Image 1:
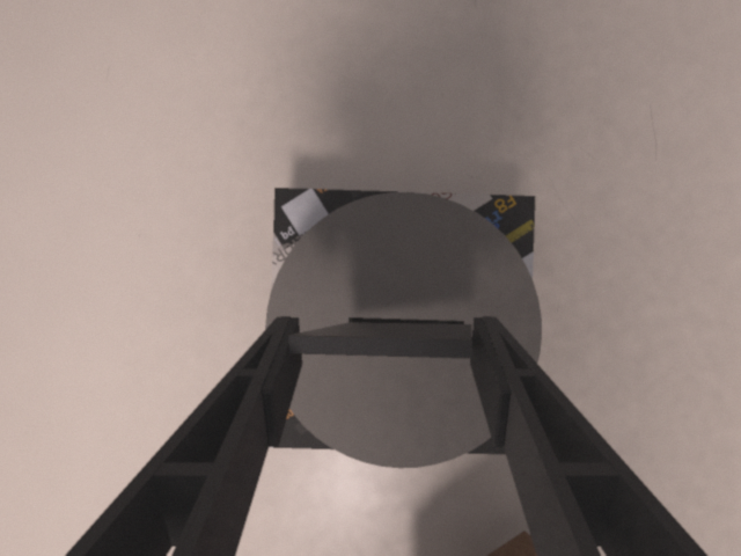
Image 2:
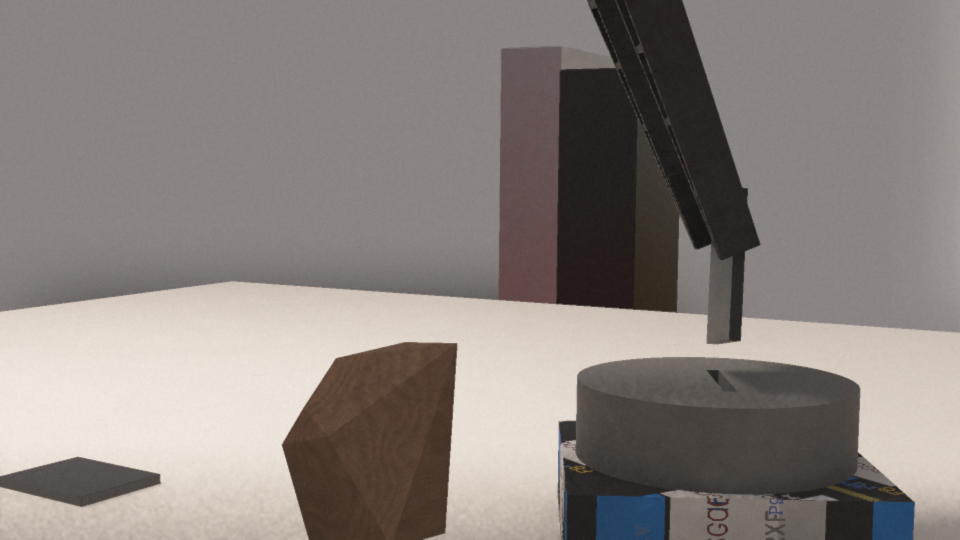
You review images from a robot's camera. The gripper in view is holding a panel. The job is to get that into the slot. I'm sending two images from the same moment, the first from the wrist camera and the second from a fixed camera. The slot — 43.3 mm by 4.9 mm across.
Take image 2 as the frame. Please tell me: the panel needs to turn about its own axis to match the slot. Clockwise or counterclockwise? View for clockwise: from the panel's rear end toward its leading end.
clockwise
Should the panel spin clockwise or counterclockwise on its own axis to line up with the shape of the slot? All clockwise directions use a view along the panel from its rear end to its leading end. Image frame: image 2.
clockwise
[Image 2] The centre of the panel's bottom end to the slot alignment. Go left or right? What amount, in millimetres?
0.2 mm left
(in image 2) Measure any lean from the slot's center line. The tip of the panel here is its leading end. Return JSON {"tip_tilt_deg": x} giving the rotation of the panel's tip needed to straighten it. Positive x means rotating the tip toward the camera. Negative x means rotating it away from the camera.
{"tip_tilt_deg": -11}
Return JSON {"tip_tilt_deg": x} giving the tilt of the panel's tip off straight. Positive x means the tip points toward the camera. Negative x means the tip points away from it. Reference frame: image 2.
{"tip_tilt_deg": 11}
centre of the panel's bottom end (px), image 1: [408, 329]
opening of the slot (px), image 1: [406, 325]
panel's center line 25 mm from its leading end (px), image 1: [397, 335]
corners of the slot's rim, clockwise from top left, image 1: [348, 317], [464, 320], [463, 333], [348, 330]
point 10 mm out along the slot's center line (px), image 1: [407, 328]
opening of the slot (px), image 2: [721, 380]
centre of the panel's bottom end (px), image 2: [722, 342]
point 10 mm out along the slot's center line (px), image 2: [721, 353]
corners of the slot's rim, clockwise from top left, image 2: [706, 370], [718, 370], [737, 391], [724, 391]
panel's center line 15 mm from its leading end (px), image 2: [724, 302]
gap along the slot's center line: 14.2 mm
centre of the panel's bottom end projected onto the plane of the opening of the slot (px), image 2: [721, 380]
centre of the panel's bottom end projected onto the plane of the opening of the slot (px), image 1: [406, 324]
